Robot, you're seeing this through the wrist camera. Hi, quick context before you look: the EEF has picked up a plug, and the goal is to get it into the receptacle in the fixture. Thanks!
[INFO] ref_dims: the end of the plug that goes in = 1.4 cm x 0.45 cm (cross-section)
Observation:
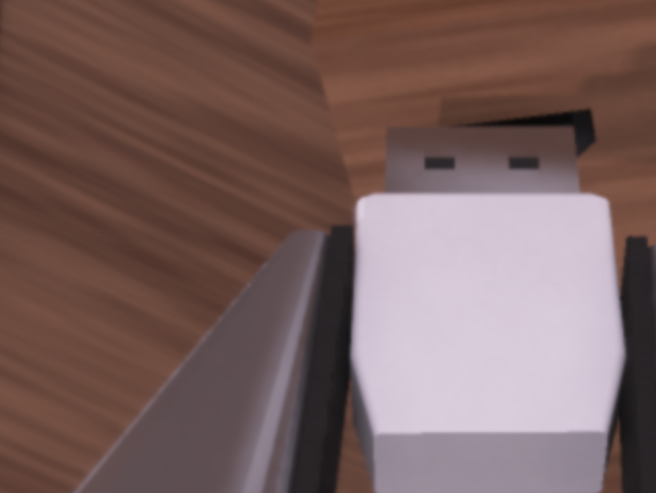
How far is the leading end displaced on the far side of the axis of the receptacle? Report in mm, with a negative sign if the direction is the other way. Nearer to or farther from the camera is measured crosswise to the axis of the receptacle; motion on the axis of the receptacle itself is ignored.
-2.1
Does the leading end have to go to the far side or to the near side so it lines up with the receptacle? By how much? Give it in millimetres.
2.1 mm to the far side
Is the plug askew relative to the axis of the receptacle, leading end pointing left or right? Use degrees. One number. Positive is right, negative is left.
-2
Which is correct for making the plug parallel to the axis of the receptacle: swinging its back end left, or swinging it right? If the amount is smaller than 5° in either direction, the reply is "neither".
neither
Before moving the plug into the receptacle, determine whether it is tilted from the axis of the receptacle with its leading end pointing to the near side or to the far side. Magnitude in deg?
4° to the near side
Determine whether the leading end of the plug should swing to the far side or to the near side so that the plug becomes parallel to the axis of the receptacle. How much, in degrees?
4° to the far side
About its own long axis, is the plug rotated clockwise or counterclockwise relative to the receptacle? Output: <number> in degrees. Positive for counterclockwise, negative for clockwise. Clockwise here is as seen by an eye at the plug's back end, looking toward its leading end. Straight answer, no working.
-11
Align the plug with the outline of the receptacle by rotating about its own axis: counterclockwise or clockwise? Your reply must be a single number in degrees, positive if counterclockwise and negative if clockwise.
11
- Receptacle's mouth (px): (501, 146)
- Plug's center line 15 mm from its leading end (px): (484, 292)
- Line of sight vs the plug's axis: 42°
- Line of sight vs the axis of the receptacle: 38°
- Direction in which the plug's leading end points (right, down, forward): [-0.04, -0.66, 0.75]
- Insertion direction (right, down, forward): [-0.01, -0.61, 0.79]
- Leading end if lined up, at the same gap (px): (501, 167)
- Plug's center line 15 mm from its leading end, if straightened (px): (477, 282)
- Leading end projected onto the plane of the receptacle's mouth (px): (479, 125)
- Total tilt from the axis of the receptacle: 4°
